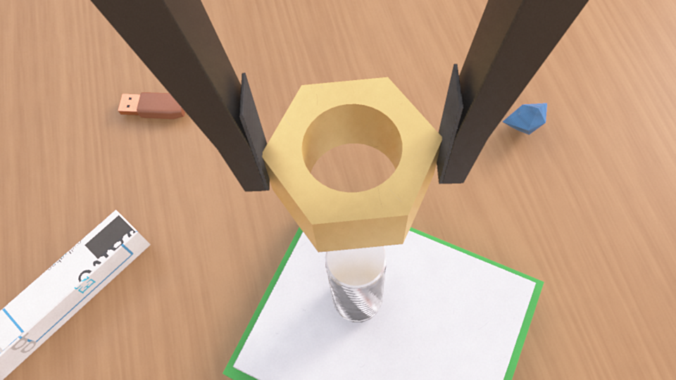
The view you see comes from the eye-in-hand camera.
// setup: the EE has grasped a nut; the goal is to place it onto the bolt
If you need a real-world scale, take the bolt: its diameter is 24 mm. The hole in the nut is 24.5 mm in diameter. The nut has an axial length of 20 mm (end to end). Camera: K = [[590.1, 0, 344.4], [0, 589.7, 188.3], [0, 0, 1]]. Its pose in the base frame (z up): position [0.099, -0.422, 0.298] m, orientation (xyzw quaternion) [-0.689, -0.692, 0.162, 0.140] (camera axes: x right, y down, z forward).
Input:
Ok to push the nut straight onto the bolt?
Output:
Yes. It's lined up and straight, so guide it straight on.

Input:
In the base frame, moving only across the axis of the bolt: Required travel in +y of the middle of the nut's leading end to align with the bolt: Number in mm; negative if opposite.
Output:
0

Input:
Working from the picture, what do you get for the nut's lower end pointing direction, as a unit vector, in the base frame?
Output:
[0.00, 0.00, -1.00]

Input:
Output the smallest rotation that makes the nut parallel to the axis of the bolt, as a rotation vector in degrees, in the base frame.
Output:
[0, 0, 0]

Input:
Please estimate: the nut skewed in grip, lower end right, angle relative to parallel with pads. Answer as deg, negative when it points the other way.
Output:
0
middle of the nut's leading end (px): (353, 182)
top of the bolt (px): (355, 257)
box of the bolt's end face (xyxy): [326, 230, 384, 285]
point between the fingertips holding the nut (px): (353, 168)
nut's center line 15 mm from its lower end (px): (352, 156)
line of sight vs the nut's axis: 25 deg
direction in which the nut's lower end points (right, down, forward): [0.03, 0.42, 0.91]
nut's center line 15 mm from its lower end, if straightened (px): (352, 156)
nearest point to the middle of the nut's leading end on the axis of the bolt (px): (352, 182)
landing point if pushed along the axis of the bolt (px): (356, 257)
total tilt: 0 deg
